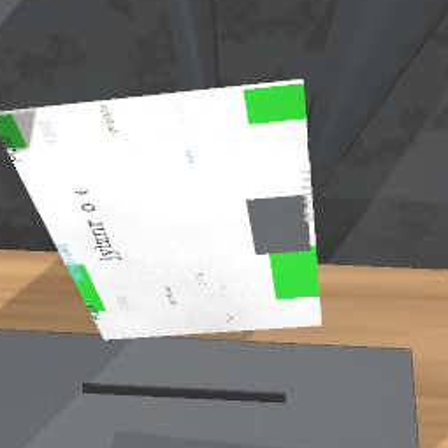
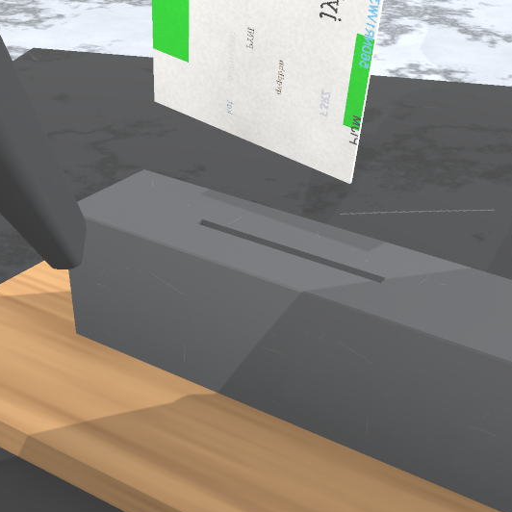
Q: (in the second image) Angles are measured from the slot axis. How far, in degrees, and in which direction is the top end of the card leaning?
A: 3° to the right
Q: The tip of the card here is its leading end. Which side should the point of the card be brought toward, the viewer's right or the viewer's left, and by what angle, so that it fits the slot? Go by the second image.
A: The viewer's right, 3°
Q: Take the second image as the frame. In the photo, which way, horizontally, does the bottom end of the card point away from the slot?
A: Left
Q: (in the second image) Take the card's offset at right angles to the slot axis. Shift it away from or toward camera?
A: Away
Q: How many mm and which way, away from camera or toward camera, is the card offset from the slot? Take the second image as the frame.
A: 4 mm toward the camera.
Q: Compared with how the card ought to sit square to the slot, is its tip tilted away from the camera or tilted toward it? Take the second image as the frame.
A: Away from the camera
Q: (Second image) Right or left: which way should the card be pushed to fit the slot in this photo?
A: It should be pushed to the right.
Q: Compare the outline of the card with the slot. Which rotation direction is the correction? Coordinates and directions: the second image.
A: Clockwise
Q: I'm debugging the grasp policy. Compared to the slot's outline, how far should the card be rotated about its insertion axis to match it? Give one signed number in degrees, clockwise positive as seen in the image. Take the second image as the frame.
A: 3°
